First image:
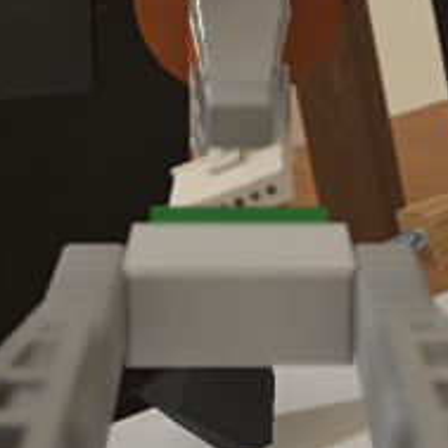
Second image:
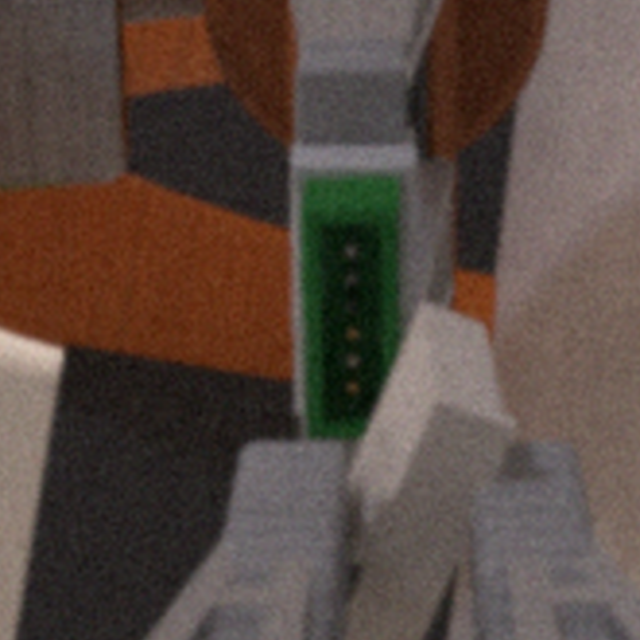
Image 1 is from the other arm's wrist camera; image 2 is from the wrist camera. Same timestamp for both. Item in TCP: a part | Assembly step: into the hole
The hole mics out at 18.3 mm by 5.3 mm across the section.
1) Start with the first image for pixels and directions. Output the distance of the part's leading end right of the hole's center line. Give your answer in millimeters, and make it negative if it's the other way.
-1.1
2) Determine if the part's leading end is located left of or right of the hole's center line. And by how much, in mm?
left, 1.1 mm
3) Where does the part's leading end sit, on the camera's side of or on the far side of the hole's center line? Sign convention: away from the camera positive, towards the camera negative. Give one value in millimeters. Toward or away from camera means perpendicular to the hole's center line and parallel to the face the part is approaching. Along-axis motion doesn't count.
4.9
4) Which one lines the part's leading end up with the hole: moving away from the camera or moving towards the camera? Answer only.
towards
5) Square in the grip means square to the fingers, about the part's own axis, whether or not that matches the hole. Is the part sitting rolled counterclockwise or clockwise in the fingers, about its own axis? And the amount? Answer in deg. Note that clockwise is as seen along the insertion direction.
clockwise, 22°
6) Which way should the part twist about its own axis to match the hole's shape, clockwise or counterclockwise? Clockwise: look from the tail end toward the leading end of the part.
counterclockwise
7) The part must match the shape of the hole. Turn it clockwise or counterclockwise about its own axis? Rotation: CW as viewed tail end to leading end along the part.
counterclockwise
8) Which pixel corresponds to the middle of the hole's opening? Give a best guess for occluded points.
[239, 237]
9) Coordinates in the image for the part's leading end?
[231, 205]
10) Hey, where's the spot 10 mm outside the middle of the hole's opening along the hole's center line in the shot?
[239, 209]
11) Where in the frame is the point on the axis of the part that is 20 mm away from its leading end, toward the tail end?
[233, 167]
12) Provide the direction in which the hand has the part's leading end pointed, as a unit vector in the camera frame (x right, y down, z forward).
[-0.01, 0.25, -0.97]
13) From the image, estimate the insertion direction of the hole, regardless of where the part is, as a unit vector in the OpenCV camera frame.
[0.00, 0.28, -0.96]
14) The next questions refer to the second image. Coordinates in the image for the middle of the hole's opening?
[351, 326]
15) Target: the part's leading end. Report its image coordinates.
[408, 417]
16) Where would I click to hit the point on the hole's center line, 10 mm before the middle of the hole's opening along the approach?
[348, 364]
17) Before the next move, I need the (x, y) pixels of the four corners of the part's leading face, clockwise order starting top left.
[422, 299], [484, 322], [394, 531], [333, 509]
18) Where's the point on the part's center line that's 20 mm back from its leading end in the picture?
[417, 530]
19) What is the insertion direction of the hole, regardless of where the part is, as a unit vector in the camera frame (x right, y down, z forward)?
[0.00, -0.29, 0.96]
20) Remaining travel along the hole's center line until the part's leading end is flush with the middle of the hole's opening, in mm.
25.2 mm
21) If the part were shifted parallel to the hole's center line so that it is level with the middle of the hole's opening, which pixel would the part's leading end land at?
[407, 313]
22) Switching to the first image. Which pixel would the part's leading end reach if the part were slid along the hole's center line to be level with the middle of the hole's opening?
[230, 273]
